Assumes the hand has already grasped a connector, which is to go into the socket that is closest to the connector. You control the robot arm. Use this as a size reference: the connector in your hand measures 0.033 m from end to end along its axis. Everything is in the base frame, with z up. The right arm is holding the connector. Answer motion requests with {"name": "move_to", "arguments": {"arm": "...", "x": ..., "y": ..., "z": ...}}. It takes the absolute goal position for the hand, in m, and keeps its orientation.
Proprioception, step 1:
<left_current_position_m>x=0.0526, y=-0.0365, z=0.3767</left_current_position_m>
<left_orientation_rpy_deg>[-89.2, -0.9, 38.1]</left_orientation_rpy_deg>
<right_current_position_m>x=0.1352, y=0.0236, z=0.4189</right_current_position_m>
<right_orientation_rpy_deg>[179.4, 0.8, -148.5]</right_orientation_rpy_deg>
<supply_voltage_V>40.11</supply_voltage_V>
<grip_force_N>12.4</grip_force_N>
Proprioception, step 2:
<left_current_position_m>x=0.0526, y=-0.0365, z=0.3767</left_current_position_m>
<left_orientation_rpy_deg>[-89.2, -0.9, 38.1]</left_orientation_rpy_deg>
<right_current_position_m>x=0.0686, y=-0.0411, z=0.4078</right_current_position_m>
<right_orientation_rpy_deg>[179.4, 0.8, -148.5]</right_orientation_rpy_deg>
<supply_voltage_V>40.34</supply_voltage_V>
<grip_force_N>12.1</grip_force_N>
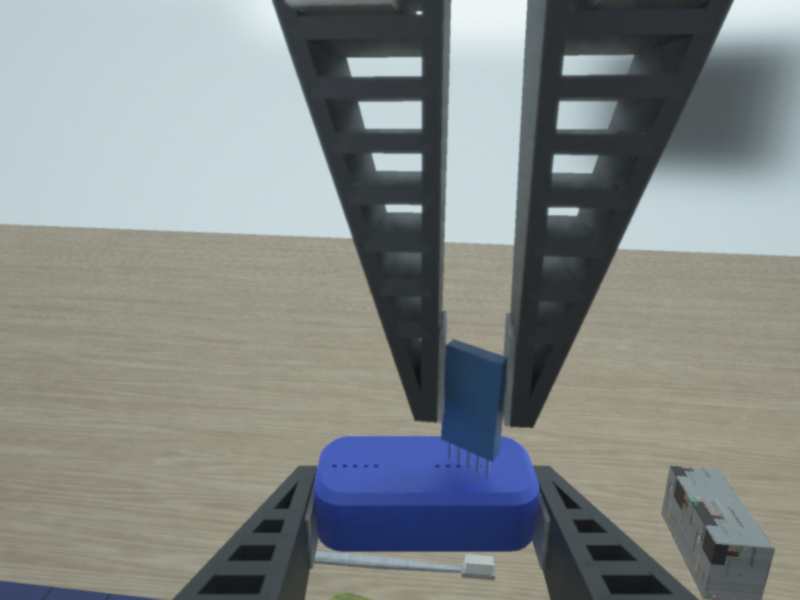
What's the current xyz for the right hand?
x=0.0686, y=-0.0411, z=0.4078
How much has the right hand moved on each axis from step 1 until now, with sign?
x=-0.0666, y=-0.0647, z=-0.0111
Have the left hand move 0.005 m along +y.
{"name": "move_to", "arguments": {"arm": "left", "x": 0.0526, "y": -0.0315, "z": 0.3767}}
